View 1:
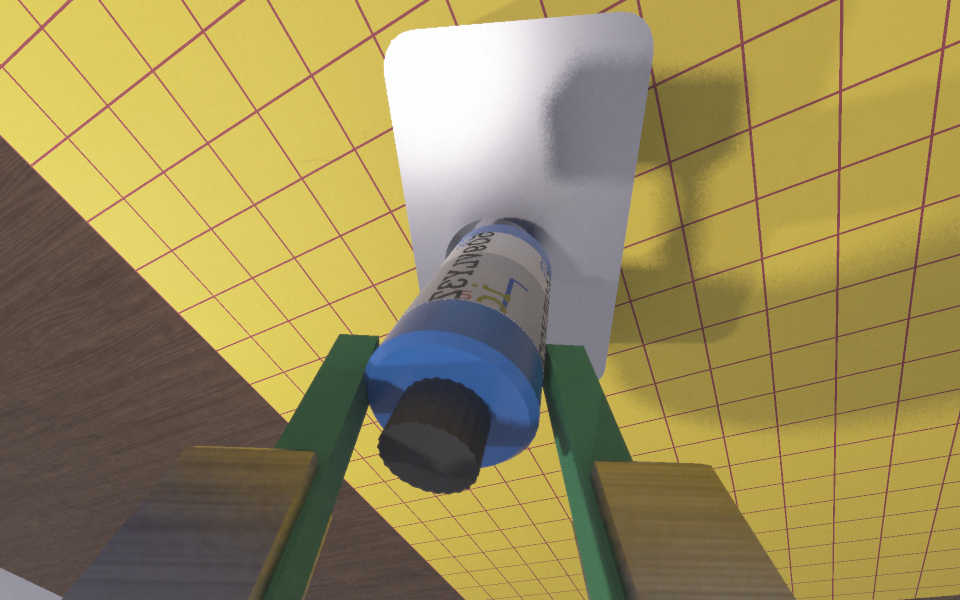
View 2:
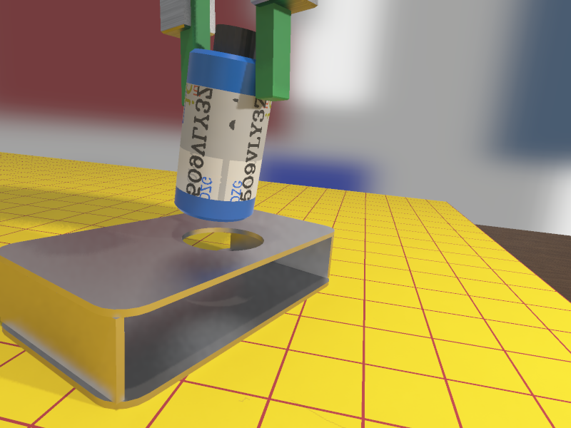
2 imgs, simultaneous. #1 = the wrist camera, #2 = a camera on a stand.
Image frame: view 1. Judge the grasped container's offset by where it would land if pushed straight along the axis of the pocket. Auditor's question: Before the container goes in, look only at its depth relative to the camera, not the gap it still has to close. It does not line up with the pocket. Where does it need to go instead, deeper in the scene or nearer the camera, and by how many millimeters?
Deeper in the scene, 4.5 mm
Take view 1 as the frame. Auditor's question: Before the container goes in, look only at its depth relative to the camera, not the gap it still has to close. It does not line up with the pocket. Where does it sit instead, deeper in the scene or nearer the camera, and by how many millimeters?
Nearer the camera, 4.5 mm
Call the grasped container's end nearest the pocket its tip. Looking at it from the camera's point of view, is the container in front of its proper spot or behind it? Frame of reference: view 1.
front
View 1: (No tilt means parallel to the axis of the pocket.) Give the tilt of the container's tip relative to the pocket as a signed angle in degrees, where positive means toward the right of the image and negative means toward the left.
+8°
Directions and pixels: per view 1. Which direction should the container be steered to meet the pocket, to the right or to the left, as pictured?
It should be steered to the left.
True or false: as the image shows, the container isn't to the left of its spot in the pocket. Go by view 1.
True
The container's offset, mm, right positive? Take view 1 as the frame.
3.5 mm
